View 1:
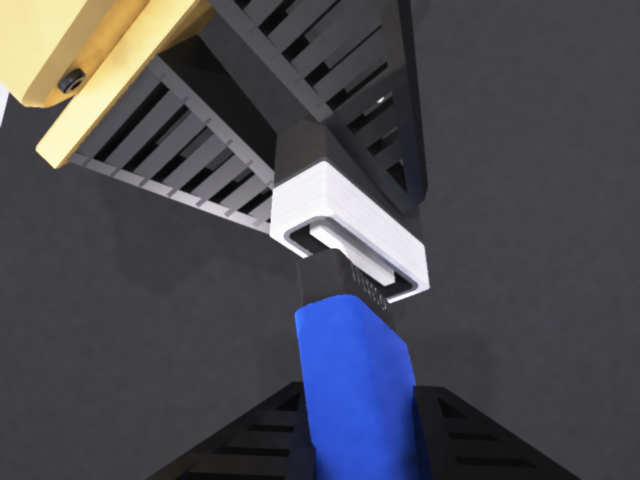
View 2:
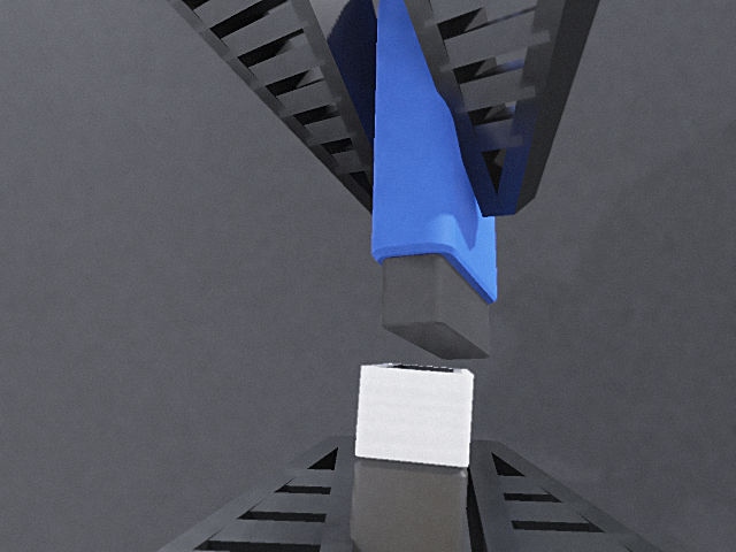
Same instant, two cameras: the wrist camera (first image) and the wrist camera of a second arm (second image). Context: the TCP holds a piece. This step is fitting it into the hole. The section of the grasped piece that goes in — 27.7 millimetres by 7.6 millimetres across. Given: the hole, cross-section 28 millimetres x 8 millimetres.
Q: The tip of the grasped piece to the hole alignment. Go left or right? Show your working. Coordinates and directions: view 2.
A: Tip at [442, 344], hole at [423, 368]
Gap along the axis ≈ 3.3 mm
Pushed straight in, it lands at [440, 369]
Its miss has a component of 17.4 px right
Scale that way ≈ 7.59 px/mm
Offset = 17.4 / 7.59 = 2.3 mm
So: Left
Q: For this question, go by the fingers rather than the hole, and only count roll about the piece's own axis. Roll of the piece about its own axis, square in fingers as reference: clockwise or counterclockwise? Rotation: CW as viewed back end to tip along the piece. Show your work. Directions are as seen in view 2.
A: Across its tip, its midline runs from [414, 345] to [470, 343]
Square in the fingers, that would run from [420, 347] to [465, 341]
So it's rolled about 22° counterclockwise
So: Counterclockwise
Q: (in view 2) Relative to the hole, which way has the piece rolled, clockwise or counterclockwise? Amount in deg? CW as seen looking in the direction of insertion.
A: 15° clockwise
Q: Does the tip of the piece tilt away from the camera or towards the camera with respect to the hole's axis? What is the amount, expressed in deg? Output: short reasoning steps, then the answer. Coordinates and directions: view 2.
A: If it were straight, the piece would be seen about 91° from end-on
It's seen about 100° from end-on
Its back end leans 100 - 91 = 9° away from the camera, so its tip points towards the camera
So: 9° towards
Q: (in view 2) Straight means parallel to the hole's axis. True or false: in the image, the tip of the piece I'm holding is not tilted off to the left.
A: True
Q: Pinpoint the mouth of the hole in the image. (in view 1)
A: [355, 263]
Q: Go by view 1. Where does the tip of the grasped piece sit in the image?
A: [347, 284]
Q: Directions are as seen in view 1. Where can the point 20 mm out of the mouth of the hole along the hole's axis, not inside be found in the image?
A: [359, 370]
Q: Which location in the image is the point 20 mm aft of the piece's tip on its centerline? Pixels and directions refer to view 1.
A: [369, 397]
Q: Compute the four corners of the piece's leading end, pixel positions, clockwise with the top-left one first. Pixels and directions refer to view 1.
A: [293, 260], [337, 244], [391, 303], [355, 315]
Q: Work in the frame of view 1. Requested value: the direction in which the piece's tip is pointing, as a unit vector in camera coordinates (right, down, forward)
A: [-0.14, -0.85, 0.51]
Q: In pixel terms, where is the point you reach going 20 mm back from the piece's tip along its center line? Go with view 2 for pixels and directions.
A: [441, 205]
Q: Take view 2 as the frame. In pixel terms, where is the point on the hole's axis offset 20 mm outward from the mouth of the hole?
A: [432, 220]
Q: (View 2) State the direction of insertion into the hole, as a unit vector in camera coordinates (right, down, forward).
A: [-0.07, 0.99, -0.12]
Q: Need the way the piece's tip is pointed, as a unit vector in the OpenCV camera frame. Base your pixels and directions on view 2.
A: [-0.02, 0.96, -0.27]
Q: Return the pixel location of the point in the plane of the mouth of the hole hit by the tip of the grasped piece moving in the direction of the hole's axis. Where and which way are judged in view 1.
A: [347, 268]
